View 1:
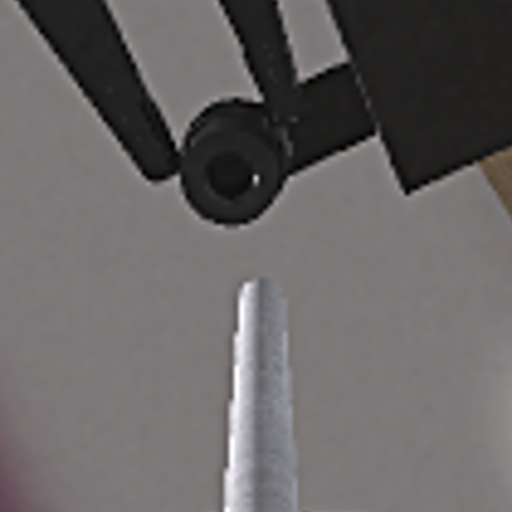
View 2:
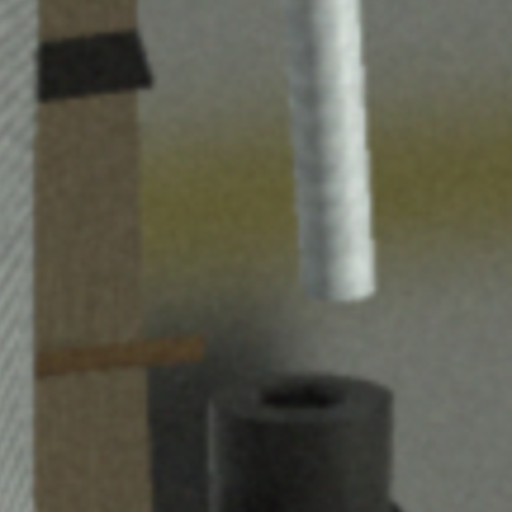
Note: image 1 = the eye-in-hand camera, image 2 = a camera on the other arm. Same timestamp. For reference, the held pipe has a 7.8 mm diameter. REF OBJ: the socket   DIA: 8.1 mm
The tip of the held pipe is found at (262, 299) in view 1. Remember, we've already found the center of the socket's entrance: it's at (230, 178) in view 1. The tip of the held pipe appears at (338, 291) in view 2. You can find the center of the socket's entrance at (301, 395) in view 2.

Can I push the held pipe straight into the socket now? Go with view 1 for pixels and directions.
Not yet. Swing the held pipe's tail end 5° to the far side, pivoting on its tip. Move the held pipe 9 mm left and 20 mm to the near side. Then guide it straight in.
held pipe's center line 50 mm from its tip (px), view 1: (261, 384)
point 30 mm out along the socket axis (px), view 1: (219, 222)
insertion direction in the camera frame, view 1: [0.02, -0.42, 0.91]
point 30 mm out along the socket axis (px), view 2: (301, 81)
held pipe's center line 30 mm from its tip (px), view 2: (321, 22)
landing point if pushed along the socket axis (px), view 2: (337, 346)
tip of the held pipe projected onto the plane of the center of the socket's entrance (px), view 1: (263, 288)

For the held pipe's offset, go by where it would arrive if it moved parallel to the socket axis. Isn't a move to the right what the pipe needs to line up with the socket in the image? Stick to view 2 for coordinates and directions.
No

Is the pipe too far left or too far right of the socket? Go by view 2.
right
